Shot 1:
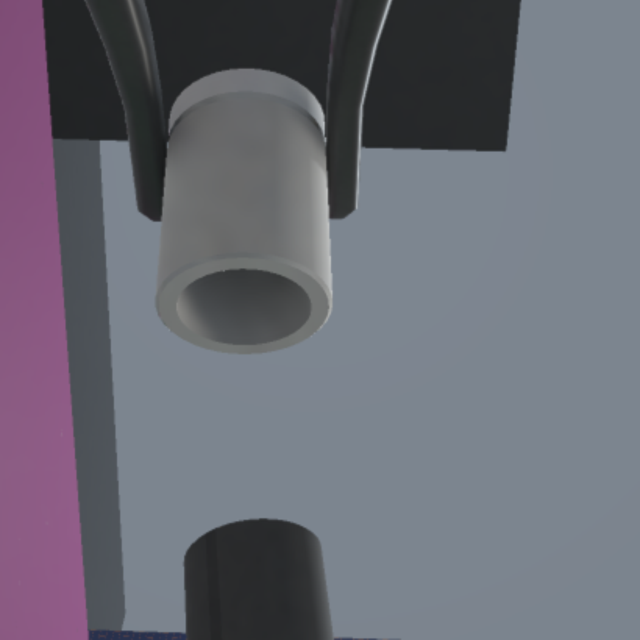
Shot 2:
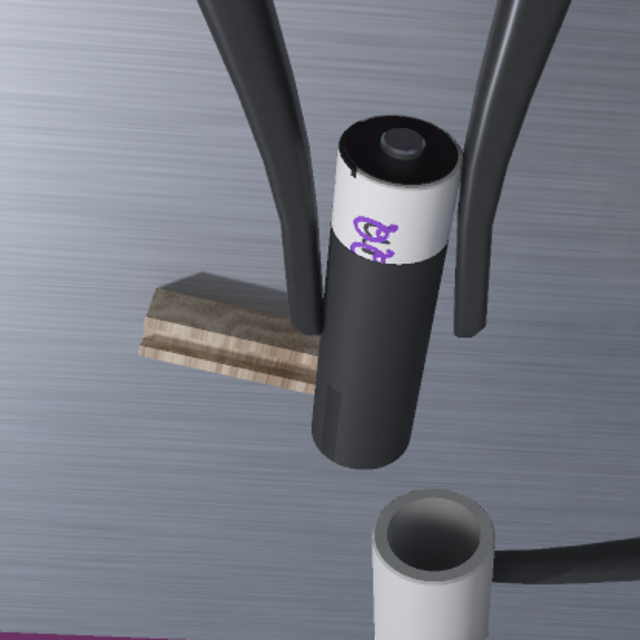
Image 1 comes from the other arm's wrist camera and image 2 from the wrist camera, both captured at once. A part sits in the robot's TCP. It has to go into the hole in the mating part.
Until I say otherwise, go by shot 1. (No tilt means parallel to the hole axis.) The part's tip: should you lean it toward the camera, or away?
toward
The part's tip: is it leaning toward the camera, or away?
away
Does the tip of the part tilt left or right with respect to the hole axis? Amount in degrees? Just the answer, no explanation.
left, 4.9°
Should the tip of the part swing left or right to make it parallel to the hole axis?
right
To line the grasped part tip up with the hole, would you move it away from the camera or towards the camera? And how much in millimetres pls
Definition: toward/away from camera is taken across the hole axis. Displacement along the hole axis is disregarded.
towards, 10.8 mm
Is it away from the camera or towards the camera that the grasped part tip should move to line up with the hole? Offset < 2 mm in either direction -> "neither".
towards
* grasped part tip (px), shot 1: [252, 553]
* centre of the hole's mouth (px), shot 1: [244, 308]
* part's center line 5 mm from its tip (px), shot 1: [256, 599]
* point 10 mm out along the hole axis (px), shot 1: [242, 388]
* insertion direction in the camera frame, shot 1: [-0.03, -0.75, 0.66]
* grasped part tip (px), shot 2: [361, 431]
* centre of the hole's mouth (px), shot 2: [433, 533]
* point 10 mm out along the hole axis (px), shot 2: [435, 490]
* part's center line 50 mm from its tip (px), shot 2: [402, 148]
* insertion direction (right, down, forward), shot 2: [-0.03, 0.79, 0.62]
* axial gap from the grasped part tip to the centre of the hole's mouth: 23.1 mm
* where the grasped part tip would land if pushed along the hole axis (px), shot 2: [364, 536]
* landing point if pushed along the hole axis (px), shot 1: [254, 360]
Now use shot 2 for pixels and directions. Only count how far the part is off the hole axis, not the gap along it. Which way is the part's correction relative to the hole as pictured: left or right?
Right
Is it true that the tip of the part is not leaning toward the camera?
Yes
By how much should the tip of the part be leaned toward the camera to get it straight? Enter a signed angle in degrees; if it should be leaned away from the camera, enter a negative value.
5.4°
